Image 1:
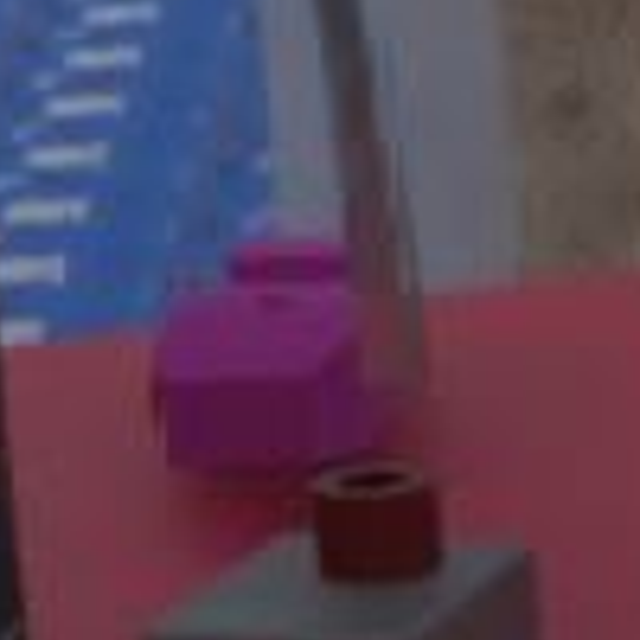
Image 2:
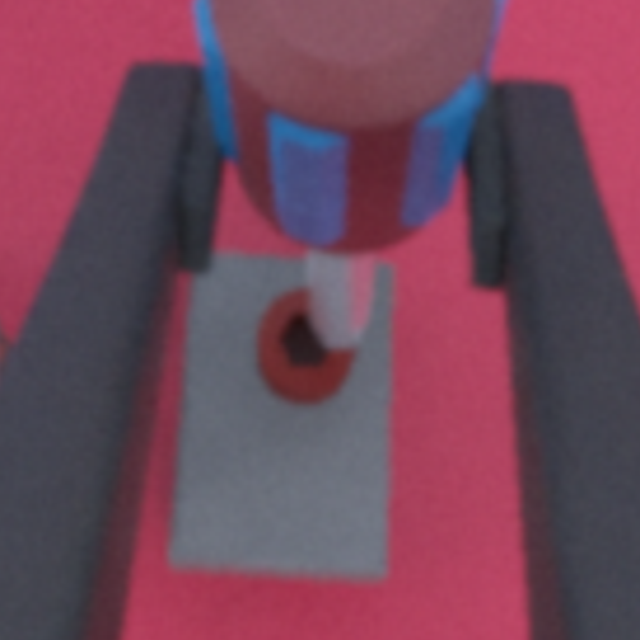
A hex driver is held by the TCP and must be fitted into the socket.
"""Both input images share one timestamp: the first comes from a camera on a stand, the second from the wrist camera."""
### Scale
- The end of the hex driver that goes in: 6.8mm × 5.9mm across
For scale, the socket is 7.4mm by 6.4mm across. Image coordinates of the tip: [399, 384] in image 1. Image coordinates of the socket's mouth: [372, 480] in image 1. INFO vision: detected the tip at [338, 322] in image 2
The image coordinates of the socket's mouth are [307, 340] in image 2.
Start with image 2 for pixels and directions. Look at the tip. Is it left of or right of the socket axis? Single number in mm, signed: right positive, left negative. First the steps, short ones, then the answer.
Tip at [338, 322], socket at [307, 340]
Gap along the axis ≈ 9.8 mm
Pushed straight in, it lands at [334, 337]
Its miss has a component of 27.5 px right
Scale that way ≈ 8.01 px/mm
Offset = 27.5 / 8.01 = 3.4 mm
Final answer: 3.4
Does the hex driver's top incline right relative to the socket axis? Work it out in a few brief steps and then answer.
Tip at [338, 322]
50 mm back along its center line: [343, 221]
If it were straight, that would be at [367, 222]
The difference has a component of 24.3 px left
At about 10.36 px/mm, that's 24.3 / 10.36 = 2.3 mm
Its top leans asin(2.3 / 50) = 3° that way, so its tip points right
Final answer: no
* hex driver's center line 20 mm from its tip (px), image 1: [373, 190]
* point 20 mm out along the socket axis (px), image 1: [355, 287]
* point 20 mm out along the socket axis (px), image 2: [314, 308]
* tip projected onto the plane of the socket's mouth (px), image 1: [407, 479]
